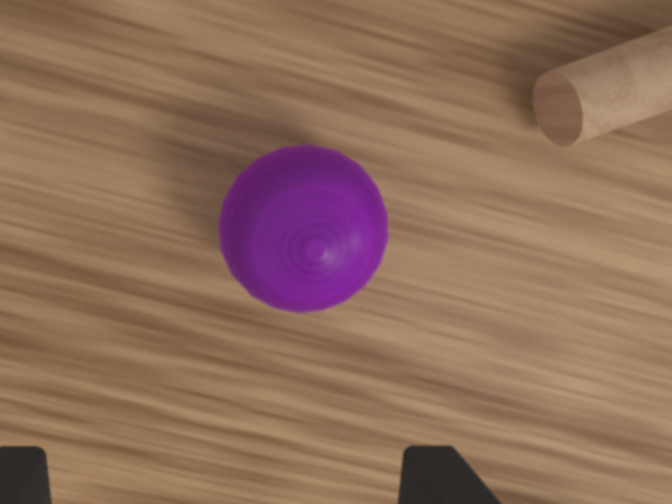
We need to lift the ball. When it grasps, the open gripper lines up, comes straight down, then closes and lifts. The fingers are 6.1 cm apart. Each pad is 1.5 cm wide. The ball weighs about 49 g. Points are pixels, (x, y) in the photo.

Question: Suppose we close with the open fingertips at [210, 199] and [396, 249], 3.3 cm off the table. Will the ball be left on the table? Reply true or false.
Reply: false
